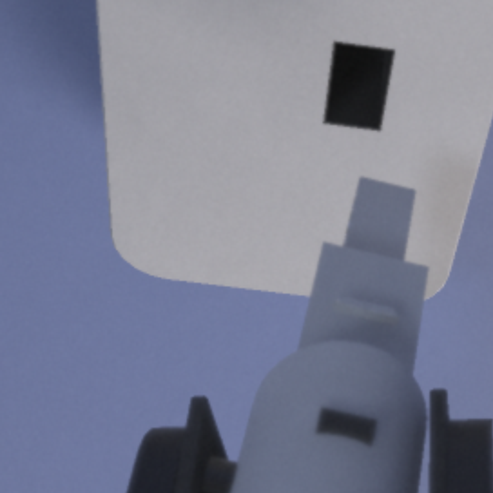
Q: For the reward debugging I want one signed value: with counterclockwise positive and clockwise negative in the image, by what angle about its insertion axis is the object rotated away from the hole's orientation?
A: -3.4°

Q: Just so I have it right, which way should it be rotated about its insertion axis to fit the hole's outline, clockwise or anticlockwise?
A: Anticlockwise

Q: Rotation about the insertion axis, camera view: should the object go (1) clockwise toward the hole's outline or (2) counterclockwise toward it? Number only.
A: 2

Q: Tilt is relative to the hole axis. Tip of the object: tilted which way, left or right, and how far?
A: 5.4° to the right

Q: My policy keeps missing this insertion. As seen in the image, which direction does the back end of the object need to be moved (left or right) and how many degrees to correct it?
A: Right, 5.4 degrees

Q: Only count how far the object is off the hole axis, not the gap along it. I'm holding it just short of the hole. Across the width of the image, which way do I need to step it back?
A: To the left.

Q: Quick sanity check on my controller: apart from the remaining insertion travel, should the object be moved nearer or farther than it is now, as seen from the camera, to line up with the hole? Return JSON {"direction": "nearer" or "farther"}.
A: {"direction": "nearer"}

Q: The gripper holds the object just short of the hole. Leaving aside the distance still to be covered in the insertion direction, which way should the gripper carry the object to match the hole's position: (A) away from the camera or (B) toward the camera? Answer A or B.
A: B

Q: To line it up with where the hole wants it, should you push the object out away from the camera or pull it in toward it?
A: Pull in
